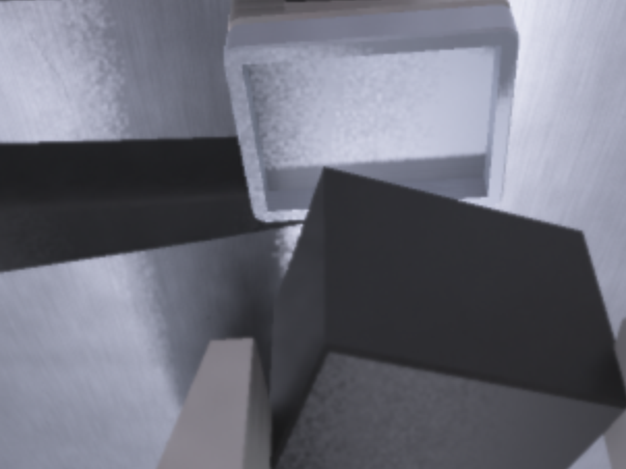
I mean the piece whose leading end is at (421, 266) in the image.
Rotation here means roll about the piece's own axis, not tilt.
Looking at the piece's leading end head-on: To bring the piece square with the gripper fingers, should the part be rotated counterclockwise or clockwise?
clockwise
